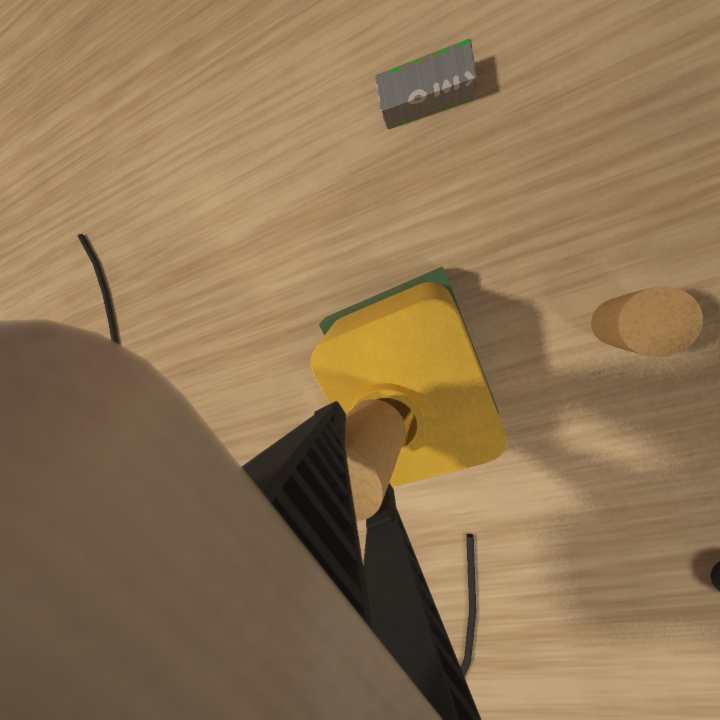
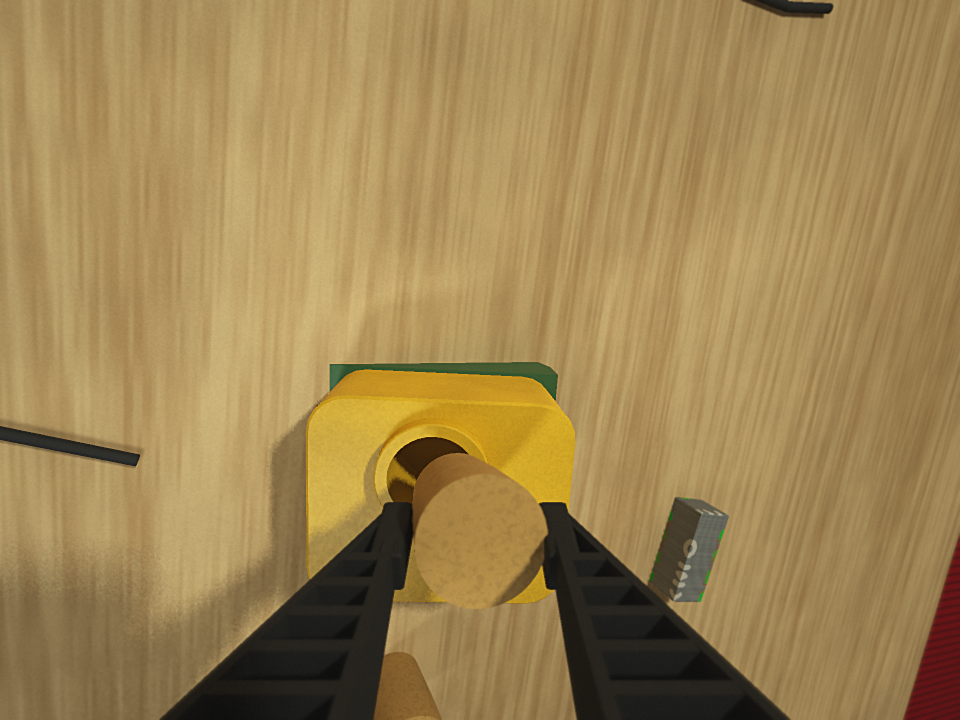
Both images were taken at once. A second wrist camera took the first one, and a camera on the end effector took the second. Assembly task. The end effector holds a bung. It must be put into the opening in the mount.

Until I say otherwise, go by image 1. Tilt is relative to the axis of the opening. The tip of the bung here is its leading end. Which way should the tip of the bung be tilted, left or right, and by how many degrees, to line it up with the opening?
Left, 13 degrees

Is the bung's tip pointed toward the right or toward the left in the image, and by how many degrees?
Toward the right, 13°

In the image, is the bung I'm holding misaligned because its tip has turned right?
Yes

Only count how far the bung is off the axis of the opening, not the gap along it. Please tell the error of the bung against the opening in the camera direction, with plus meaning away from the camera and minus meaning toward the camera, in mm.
-5.4 mm

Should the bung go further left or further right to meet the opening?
right

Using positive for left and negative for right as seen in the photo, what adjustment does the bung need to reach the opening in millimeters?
-3.6 mm
